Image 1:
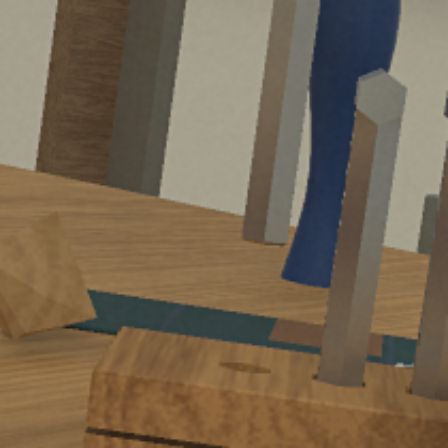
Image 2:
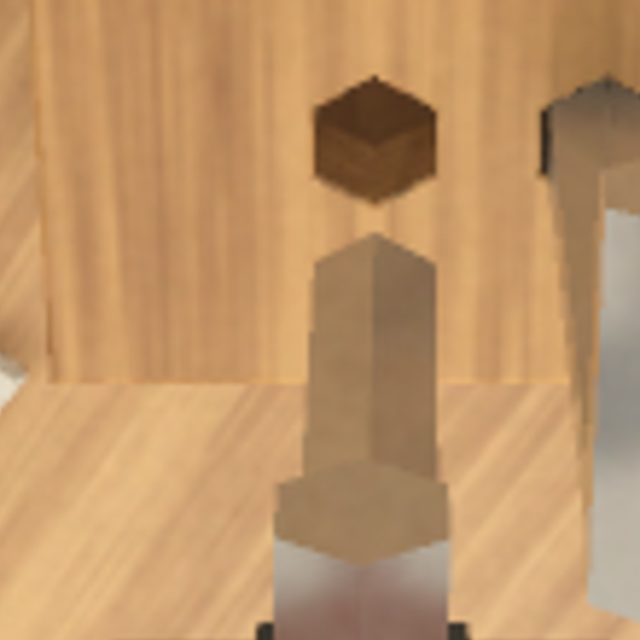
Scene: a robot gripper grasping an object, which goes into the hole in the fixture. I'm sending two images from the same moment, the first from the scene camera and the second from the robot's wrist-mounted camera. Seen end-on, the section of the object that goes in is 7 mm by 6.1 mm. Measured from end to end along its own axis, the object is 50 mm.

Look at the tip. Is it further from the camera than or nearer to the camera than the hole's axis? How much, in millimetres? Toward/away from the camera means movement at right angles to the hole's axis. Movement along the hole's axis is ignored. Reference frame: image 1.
0.0 mm

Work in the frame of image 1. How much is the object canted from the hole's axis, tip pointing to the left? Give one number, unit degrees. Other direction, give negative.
0

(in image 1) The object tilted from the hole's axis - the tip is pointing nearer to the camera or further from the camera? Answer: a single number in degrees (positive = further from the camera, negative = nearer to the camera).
0
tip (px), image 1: x=264, y=242
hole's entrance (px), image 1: x=245, y=366
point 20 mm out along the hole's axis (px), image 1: x=267, y=219
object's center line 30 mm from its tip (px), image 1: x=294, y=17
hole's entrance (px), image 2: x=374, y=142
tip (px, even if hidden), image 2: x=374, y=289
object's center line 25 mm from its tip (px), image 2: x=368, y=562
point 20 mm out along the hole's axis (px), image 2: x=373, y=318
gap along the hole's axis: 17.0 mm
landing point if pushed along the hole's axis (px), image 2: x=375, y=142
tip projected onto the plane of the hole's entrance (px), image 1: x=246, y=366
